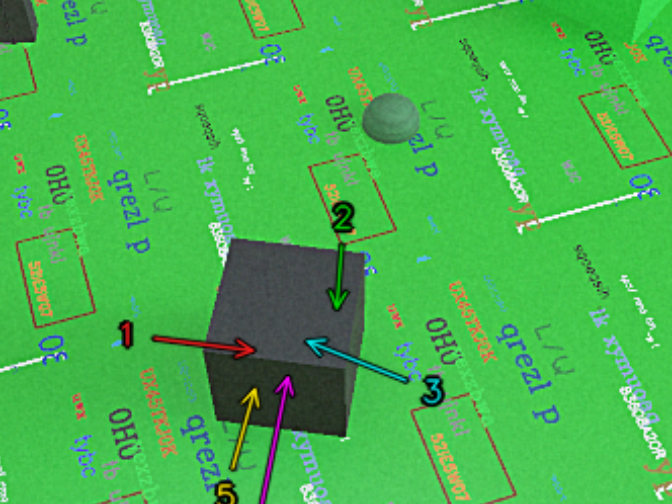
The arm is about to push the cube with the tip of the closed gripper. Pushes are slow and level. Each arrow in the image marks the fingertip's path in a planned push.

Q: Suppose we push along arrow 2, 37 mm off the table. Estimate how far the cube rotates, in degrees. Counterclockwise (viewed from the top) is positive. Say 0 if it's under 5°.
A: -15
